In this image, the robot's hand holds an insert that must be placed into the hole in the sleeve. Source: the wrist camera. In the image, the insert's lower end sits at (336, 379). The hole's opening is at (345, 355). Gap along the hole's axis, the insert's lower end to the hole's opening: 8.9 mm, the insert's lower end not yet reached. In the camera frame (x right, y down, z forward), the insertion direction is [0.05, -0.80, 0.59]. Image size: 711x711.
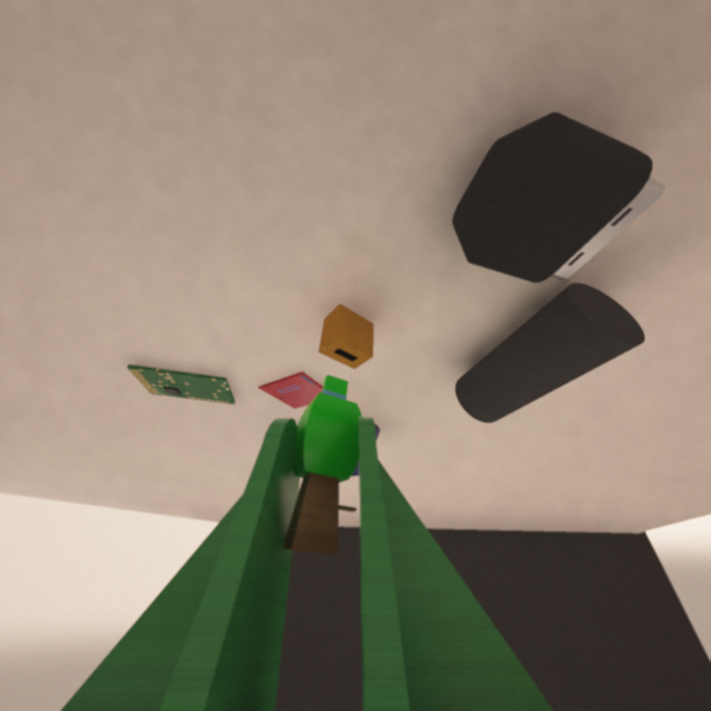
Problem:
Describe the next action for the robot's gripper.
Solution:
Tilt the insert's rear end 2.5° right, pivoting on its tip. Twist it 11.9° clockwise, as seen from its rear end. Shift the insert 1.9 mm right and 0.6 mm away from the camera. Then slide it straight in.
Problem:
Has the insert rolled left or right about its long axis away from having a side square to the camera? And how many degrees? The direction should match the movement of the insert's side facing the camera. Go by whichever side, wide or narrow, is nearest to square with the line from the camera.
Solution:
right, 18.2°
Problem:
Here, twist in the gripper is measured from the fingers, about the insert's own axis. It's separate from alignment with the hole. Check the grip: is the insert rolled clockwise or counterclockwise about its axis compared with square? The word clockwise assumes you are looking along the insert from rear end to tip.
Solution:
clockwise
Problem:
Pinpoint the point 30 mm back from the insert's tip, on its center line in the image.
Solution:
(317, 503)
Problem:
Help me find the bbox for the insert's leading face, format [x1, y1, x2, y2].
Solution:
[324, 374, 348, 384]
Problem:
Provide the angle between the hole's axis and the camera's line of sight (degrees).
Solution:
53.6°
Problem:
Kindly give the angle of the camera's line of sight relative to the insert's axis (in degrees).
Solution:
60.1°
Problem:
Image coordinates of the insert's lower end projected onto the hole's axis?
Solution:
(343, 381)
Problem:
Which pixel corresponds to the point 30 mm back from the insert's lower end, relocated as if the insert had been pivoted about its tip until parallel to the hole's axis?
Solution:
(323, 503)
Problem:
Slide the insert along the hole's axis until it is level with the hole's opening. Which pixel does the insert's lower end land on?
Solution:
(339, 353)
